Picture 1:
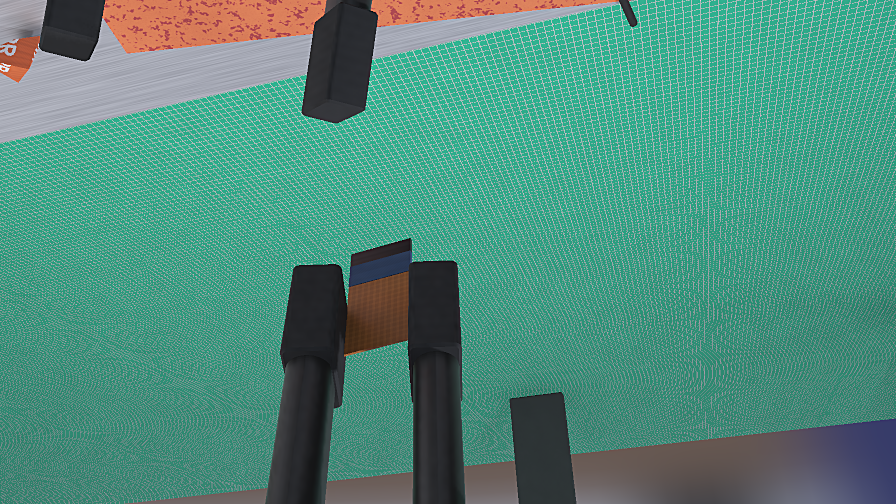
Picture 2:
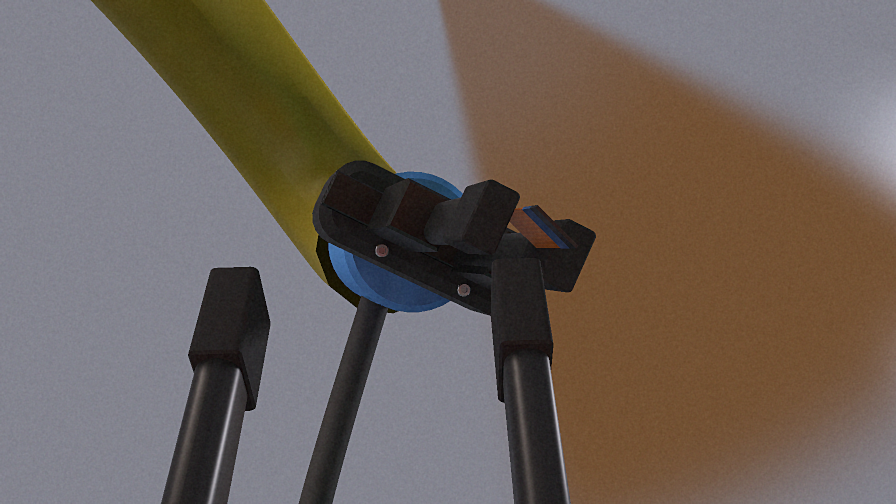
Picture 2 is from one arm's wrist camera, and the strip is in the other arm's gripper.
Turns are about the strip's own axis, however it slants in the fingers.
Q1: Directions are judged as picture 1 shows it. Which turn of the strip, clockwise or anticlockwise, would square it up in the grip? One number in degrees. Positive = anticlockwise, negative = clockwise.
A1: -18

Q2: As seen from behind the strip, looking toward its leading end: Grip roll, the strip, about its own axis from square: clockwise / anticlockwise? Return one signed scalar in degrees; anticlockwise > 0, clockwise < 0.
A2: 18

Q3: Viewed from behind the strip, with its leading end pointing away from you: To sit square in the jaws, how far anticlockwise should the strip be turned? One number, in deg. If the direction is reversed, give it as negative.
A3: -18

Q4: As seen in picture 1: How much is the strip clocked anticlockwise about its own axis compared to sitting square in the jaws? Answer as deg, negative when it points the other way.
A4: 18
